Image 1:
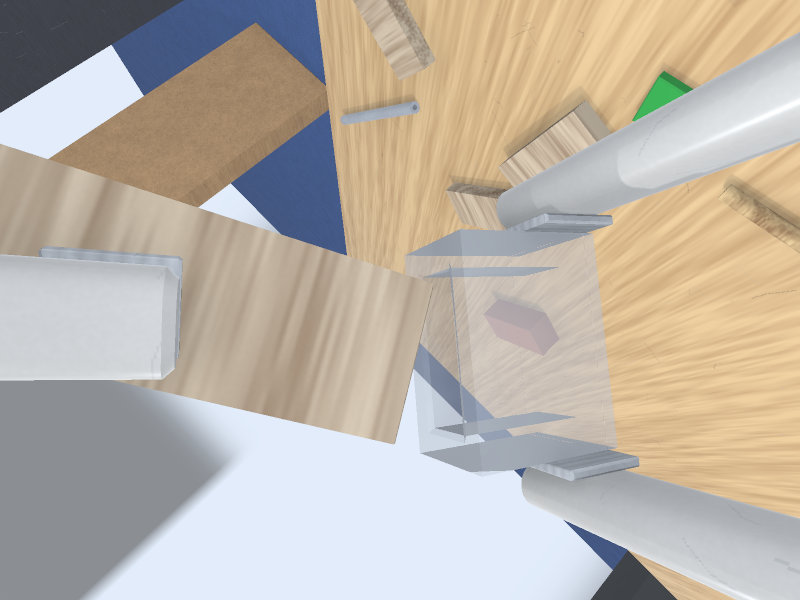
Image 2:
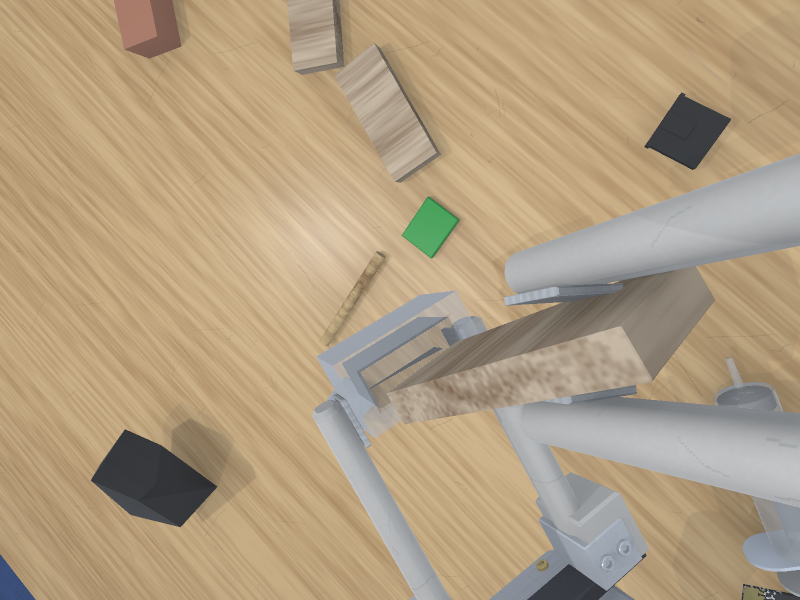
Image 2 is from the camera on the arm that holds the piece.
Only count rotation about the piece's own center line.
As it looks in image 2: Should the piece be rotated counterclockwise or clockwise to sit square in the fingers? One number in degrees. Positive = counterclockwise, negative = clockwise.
-24
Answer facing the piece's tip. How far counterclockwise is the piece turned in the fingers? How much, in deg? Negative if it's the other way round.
-24
